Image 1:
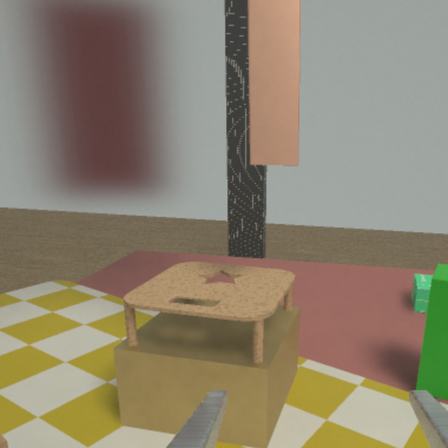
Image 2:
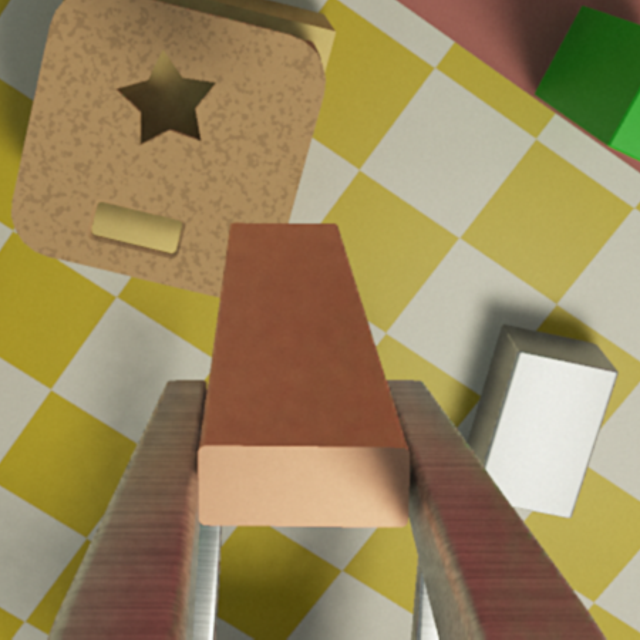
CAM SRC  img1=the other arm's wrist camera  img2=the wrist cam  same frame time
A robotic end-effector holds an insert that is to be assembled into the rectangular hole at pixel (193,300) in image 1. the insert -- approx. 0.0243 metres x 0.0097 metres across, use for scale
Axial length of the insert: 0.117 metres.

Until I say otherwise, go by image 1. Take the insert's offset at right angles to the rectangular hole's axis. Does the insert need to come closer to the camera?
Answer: Yes.
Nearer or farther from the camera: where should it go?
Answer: nearer
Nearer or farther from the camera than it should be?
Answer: farther
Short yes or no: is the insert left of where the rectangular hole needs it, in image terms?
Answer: No
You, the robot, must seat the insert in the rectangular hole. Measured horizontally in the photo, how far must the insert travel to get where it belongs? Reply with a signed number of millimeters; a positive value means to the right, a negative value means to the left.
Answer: -41.3 mm
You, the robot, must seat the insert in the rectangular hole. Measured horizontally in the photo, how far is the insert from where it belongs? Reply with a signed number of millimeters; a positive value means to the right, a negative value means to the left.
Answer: +41.3 mm
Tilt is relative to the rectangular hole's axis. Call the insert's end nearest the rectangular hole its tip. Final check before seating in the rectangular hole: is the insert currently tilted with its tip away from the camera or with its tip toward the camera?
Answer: It is tilted with its tip 5° toward the camera.
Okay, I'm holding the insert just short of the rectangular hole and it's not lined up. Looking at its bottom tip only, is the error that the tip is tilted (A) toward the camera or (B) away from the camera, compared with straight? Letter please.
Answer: A
